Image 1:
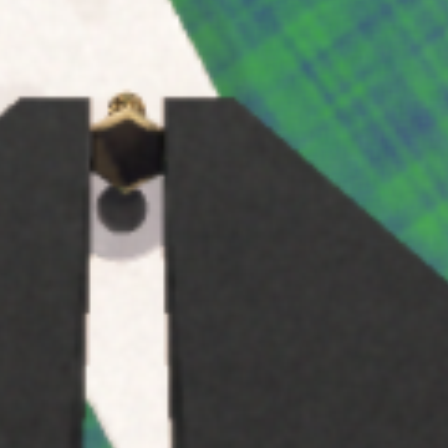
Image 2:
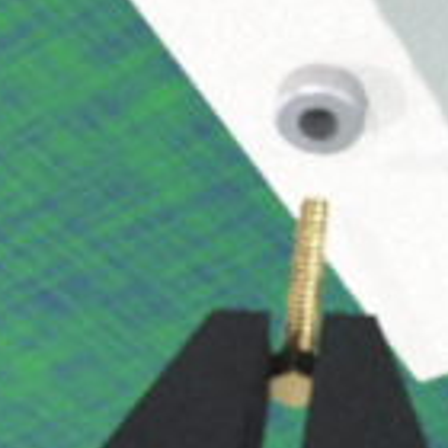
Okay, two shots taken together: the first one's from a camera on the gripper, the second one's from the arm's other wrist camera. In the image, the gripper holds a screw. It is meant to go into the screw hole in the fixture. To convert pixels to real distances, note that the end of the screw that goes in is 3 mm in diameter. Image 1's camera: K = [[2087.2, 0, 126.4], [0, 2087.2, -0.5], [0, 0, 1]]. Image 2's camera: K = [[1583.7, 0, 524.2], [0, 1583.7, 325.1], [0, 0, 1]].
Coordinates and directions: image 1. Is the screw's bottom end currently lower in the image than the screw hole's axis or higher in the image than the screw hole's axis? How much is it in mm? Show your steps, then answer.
Tip at (127, 110), screw hole at (121, 208)
Gap along the axis ≈ 2.7 mm
Pushed straight in, it lands at (127, 106)
Its miss has a component of 101.7 px toward the top of the picture
Scale that way ≈ 12.85 px/mm
Offset = 101.7 / 12.85 = 7.9 mm
Final answer: higher, 7.9 mm
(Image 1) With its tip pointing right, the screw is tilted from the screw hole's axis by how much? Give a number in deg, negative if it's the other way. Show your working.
Tip at (127, 110)
20 mm back along its center line: (127, 145)
If it were straight, that would be at (127, 145)
The difference has a component of 0.0 px right
At about 15.07 px/mm, that's 0.0 / 15.07 = 0.0 mm
Its back end leans asin(0.0 / 20) = 0° that way
Final answer: 0
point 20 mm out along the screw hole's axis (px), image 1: (120, 255)
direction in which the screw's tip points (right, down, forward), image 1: [0.00, -0.06, 1.00]
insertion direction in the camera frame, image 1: [0.00, -0.06, 1.00]
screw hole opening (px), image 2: (318, 124)
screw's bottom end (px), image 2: (315, 204)
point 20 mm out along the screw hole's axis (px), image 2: (301, 273)
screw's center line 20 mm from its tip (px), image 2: (297, 357)
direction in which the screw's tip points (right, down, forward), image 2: [-0.01, -0.73, 0.68]
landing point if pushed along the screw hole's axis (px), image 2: (317, 186)
